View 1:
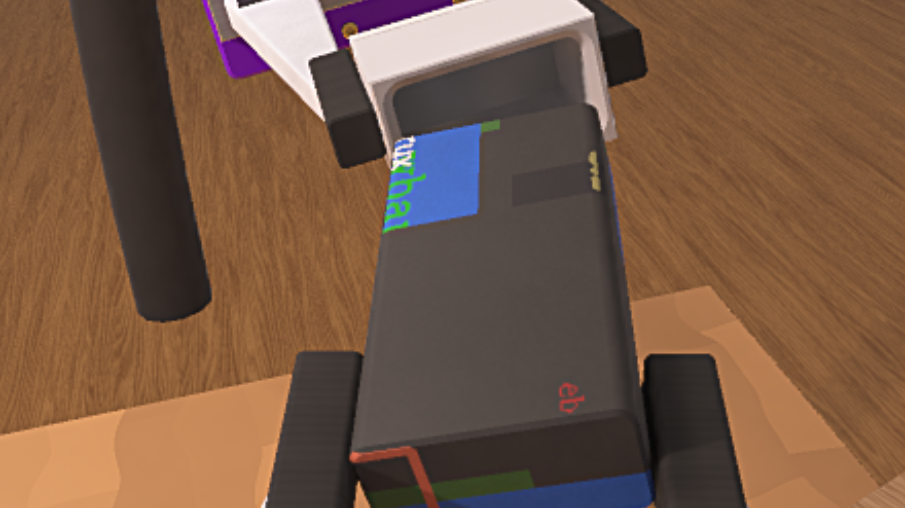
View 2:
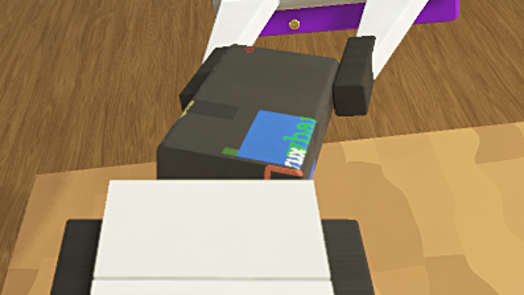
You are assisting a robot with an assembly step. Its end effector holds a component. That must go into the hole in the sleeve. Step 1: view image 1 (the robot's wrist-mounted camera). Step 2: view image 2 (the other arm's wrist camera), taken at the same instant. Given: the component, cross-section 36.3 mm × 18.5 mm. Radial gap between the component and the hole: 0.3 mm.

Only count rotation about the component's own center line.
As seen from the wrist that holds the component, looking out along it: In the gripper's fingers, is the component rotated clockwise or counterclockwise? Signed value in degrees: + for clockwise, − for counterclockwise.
-13
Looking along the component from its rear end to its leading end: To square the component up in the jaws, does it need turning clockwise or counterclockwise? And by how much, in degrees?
Clockwise, 13°
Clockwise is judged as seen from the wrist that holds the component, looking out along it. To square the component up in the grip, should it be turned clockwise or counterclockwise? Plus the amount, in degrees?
Clockwise, 13°
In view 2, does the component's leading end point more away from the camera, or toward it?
Toward
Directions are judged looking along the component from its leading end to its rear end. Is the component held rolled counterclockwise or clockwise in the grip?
Clockwise
